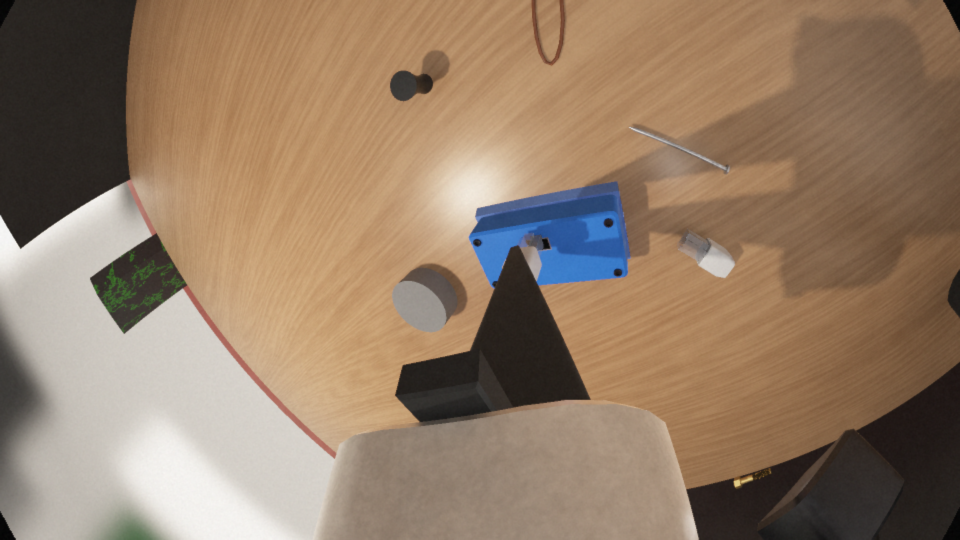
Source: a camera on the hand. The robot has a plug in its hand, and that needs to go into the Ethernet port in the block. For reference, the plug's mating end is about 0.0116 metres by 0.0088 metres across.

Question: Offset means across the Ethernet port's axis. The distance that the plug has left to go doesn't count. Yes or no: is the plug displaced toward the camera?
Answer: Yes
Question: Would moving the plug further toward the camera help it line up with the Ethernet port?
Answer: No
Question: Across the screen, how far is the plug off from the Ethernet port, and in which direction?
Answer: 4 mm to the left
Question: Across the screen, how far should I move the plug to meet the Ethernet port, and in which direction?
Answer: 4 mm to the right
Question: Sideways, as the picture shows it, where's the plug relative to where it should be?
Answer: Too far left
